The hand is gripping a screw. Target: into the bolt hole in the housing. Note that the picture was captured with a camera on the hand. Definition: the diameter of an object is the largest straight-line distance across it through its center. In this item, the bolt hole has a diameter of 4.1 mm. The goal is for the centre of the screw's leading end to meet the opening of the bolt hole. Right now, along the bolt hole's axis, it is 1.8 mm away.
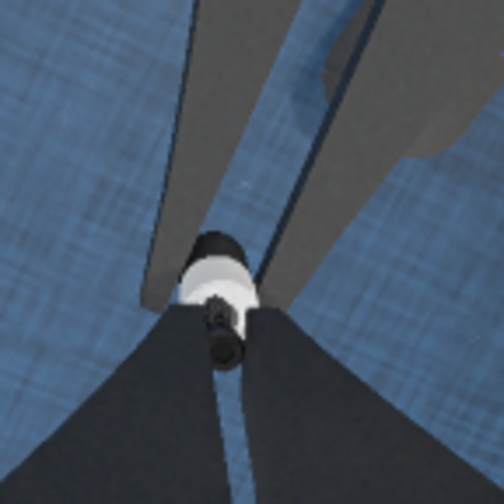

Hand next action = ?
Shift the screw 2.1 mm farther from the camera. Then guide it straight in.

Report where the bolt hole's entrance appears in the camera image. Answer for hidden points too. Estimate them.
[221, 318]

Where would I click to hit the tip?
[215, 306]

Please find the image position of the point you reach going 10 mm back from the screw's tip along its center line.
[219, 333]

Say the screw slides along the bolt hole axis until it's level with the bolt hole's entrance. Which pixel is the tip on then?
[214, 301]

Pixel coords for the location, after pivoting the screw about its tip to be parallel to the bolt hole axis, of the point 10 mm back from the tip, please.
[219, 333]
